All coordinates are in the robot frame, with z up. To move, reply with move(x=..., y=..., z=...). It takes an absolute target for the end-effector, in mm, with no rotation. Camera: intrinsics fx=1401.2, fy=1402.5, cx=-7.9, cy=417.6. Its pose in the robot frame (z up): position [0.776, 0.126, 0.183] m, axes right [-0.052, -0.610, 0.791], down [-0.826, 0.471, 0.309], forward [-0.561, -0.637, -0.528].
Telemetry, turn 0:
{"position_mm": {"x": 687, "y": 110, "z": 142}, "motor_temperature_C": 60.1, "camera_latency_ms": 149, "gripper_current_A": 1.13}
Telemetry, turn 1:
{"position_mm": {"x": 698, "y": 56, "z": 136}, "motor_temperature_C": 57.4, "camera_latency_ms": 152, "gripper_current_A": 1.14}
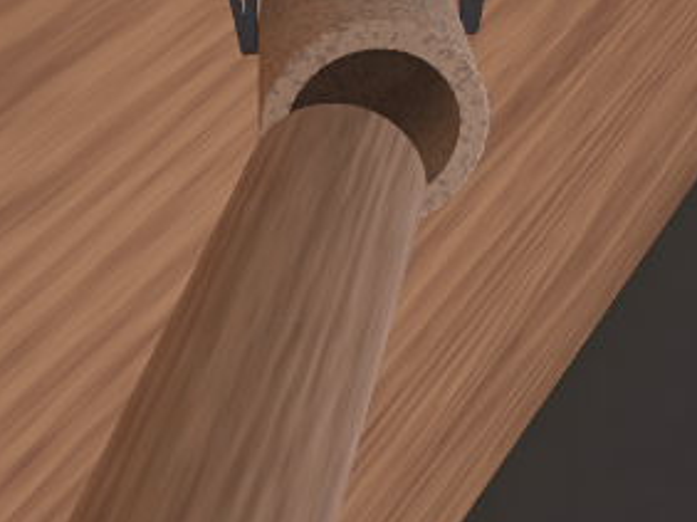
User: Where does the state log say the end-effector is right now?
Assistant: {"x": 698, "y": 56, "z": 136}
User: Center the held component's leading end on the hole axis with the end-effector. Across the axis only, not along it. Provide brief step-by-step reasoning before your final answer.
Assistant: Now at {"x": 698, "y": 56, "z": 136}
Move by {"x": 0, "y": -3, "z": 5}
x: 698 + 0 = 698
y: 56 - 3 = 53
z: 136 + 5 = 141
Final answer: move(x=698, y=53, z=141)
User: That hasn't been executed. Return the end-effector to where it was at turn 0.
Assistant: move(x=687, y=110, z=142)
